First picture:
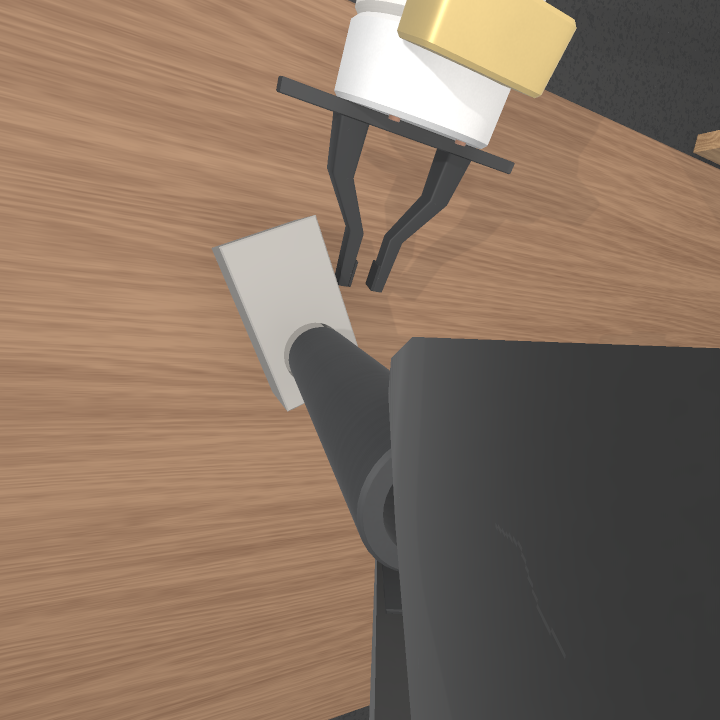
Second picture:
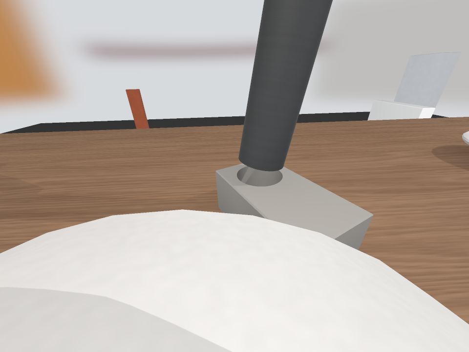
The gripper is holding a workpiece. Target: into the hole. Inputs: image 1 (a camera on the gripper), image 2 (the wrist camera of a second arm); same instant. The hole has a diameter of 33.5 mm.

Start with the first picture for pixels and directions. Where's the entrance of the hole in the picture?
(314, 353)
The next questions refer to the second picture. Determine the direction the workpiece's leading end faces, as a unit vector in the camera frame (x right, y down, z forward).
[-0.14, 0.87, 0.47]
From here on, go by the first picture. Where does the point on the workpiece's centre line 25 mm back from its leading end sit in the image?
(329, 370)
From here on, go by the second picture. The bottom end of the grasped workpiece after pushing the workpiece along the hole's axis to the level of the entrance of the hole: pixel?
(260, 174)
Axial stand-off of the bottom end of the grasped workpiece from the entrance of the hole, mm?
11.2 mm
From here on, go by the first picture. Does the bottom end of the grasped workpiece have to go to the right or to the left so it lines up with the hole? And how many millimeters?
right, 0.6 mm
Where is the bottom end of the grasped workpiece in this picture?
(320, 358)
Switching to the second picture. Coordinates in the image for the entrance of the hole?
(259, 174)
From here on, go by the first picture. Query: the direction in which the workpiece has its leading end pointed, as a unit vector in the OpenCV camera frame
[-0.26, -0.22, 0.94]
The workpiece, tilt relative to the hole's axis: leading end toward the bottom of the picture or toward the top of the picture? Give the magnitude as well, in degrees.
down, 1°
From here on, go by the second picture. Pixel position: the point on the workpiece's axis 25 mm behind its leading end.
(268, 125)
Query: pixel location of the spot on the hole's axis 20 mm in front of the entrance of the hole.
(260, 148)
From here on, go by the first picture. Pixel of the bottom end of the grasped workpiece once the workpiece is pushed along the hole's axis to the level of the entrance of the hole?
(313, 353)
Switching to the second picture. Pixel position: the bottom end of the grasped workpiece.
(260, 160)
